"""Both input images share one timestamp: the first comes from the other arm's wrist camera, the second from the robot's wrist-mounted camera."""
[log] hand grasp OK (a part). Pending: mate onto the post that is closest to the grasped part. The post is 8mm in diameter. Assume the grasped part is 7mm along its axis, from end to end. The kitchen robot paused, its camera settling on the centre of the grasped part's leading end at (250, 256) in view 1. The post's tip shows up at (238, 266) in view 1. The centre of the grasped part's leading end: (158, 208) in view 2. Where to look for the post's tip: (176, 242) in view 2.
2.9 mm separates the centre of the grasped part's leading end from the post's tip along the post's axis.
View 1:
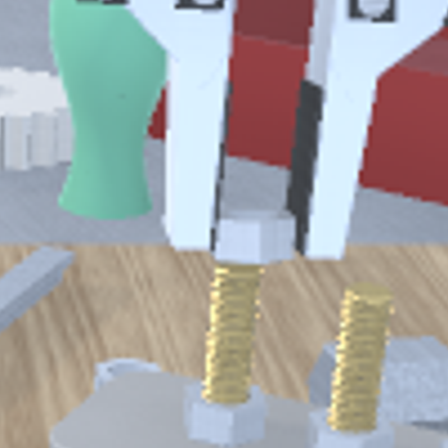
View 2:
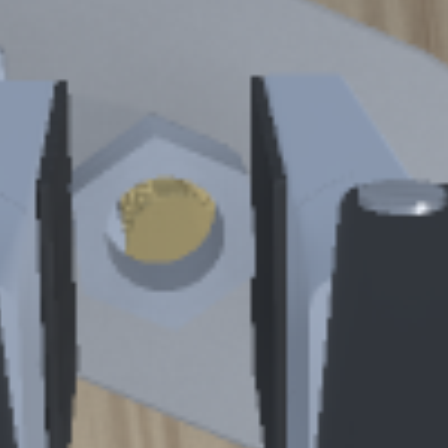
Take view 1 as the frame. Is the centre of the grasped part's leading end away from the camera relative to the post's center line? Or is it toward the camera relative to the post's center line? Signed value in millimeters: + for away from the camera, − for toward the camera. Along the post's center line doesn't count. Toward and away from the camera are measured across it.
-2.9

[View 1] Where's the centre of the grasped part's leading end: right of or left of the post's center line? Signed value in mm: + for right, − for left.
1.8

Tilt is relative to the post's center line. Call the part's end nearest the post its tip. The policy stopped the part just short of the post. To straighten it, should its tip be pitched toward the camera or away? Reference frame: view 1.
Its tip should be pitched away from the camera.

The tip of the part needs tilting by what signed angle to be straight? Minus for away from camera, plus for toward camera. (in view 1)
-8°
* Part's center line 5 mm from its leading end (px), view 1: (251, 225)
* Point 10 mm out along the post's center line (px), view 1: (244, 207)
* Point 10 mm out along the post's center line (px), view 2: (182, 265)
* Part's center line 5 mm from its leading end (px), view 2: (163, 227)
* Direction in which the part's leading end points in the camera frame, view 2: [-0.06, -0.28, 0.96]
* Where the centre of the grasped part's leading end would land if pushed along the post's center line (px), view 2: (156, 203)
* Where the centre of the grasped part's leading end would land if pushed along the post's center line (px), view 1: (248, 272)
